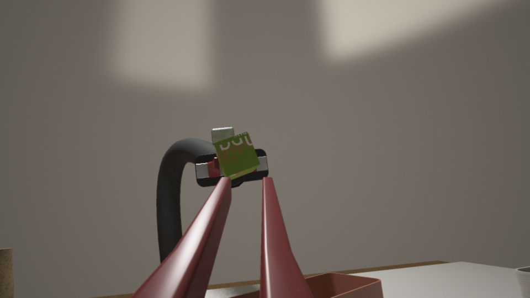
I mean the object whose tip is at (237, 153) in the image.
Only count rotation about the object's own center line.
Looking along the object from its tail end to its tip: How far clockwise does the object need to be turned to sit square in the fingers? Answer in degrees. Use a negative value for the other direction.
-14.0

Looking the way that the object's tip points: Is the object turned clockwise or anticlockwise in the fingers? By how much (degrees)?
clockwise, 14.0 degrees
